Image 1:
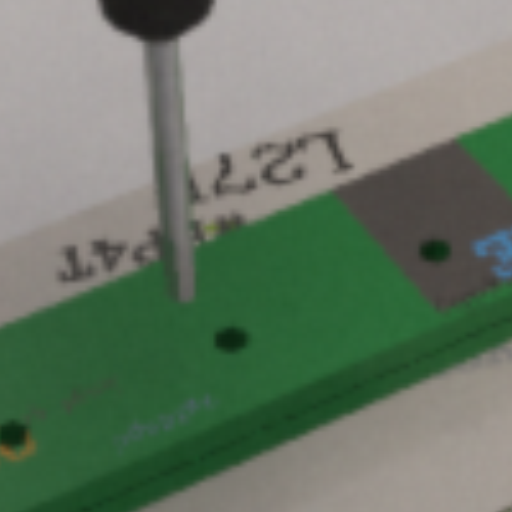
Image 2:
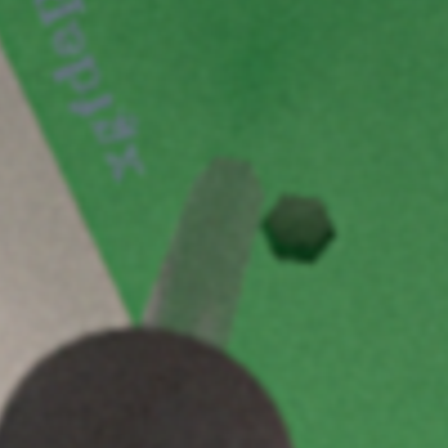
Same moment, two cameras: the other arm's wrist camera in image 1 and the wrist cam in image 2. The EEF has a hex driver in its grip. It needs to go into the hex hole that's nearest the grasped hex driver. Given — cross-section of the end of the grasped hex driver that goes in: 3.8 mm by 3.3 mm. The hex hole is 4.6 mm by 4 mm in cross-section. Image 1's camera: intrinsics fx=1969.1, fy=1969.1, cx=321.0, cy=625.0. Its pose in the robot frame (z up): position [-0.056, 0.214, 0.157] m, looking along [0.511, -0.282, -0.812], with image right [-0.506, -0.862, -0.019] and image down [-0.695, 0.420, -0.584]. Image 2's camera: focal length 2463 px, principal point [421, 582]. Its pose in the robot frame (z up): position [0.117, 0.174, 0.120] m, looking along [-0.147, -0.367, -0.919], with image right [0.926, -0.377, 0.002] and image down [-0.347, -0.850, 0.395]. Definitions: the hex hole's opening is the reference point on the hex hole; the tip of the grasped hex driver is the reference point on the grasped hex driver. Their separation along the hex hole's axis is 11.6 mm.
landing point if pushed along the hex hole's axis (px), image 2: [243, 136]
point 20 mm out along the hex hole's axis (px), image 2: [280, 335]
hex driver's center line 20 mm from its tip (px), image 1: [170, 159]
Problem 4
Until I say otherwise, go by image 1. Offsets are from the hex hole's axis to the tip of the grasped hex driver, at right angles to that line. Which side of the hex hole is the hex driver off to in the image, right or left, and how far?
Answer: Left, 5.2 mm
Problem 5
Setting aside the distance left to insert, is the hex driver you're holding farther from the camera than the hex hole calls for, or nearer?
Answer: Nearer
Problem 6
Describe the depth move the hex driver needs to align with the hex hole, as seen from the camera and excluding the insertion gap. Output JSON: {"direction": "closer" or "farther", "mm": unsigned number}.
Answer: {"direction": "farther", "mm": 3.2}
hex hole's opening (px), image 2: [298, 229]
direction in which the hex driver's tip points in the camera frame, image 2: [0.01, -0.41, 0.91]
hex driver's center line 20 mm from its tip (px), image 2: [193, 305]
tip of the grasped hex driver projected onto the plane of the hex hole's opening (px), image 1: [189, 362]
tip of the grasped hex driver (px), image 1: [182, 293]
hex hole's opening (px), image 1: [230, 339]
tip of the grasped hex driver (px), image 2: [228, 188]
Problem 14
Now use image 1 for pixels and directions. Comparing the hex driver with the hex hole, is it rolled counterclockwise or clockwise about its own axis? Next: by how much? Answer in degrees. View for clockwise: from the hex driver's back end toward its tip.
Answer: 2 degrees clockwise
